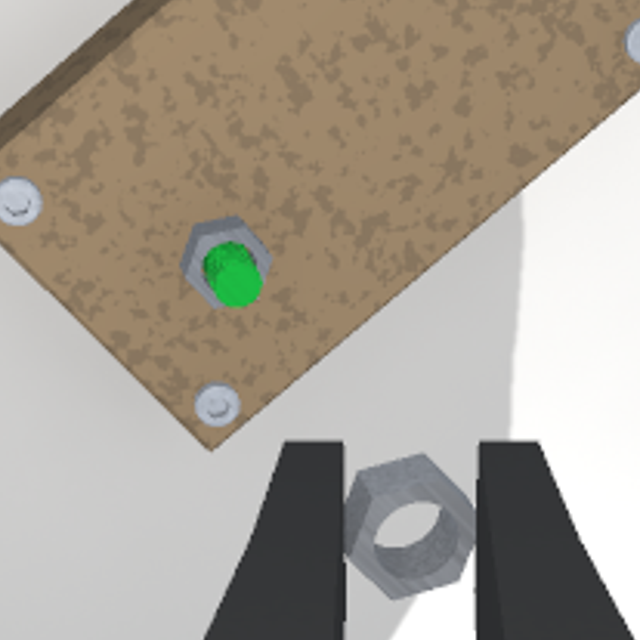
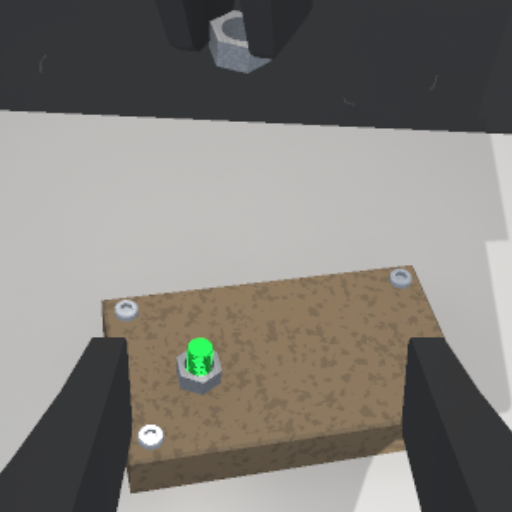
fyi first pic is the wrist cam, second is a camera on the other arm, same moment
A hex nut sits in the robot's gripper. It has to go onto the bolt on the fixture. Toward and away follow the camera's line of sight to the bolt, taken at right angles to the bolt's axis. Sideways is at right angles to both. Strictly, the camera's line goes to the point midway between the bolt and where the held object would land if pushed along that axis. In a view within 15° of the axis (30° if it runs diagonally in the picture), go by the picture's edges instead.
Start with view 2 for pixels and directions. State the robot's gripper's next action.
Move the hex nut 0.3 cm left and 0.7 cm to the near side. Then guide it straight on.
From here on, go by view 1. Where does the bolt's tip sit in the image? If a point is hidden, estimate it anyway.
(238, 286)
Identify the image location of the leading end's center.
(399, 510)
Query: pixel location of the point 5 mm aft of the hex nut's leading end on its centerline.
(416, 540)
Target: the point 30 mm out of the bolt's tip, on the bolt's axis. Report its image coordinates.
(290, 387)
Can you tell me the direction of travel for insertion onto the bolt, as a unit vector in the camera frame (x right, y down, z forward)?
[-0.25, -0.43, 0.86]
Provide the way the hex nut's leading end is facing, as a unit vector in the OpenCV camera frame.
[-0.25, -0.44, 0.86]
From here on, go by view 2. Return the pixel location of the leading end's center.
(239, 55)
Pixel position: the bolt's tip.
(200, 347)
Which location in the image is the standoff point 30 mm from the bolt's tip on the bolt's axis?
(206, 255)
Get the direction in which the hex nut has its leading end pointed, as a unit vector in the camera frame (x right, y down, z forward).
[-0.08, 0.62, 0.78]
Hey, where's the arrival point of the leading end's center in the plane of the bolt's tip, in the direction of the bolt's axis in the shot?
(216, 324)
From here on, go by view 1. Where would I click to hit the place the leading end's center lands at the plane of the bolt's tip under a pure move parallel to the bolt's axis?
(237, 224)
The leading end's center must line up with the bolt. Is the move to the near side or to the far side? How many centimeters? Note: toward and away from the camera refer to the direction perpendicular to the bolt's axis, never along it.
Far side, 0.7 cm
